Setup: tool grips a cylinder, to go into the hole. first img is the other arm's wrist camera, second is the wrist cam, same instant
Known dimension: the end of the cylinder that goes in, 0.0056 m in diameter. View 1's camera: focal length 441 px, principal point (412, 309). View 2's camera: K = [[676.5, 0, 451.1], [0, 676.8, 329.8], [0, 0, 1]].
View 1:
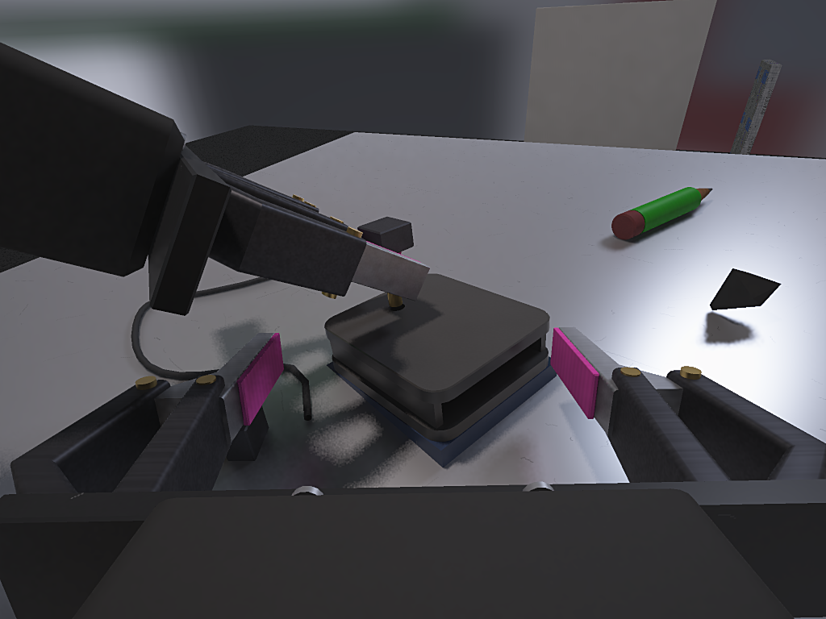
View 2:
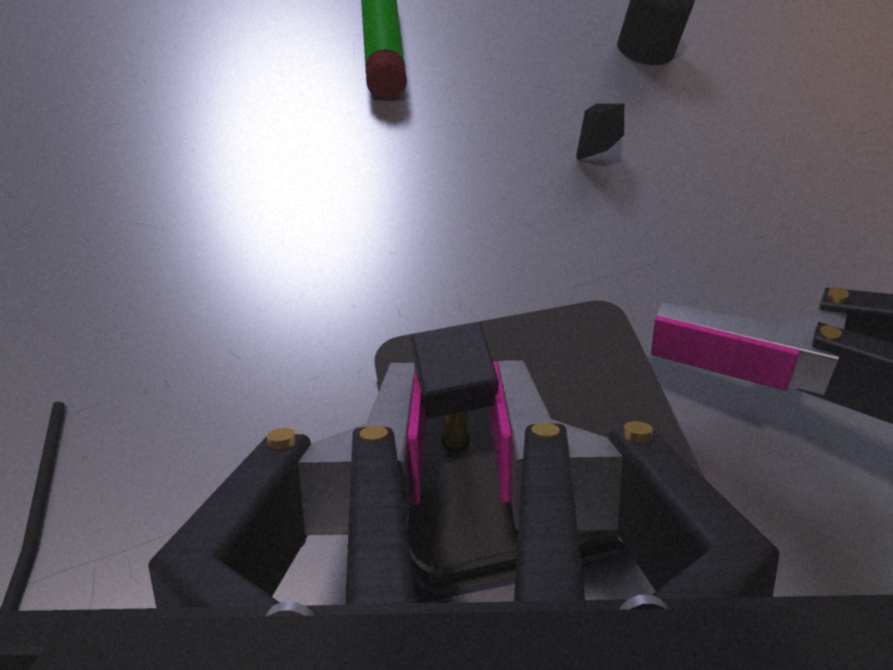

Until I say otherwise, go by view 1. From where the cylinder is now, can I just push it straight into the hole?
Yes. It's lined up and straight, so push it straight in.
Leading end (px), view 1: (395, 303)
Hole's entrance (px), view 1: (396, 306)
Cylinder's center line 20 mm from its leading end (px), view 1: (388, 257)
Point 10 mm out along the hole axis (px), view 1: (393, 284)
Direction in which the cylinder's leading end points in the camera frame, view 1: [0.11, 0.87, 0.47]
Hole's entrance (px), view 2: (455, 439)
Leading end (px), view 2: (455, 437)
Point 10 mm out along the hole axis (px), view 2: (455, 418)
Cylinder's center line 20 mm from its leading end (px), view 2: (454, 392)
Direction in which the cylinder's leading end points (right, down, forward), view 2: [0.01, 0.60, 0.80]
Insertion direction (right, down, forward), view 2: [0.01, 0.60, 0.80]
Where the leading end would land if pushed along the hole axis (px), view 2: (455, 440)
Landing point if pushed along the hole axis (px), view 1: (396, 307)
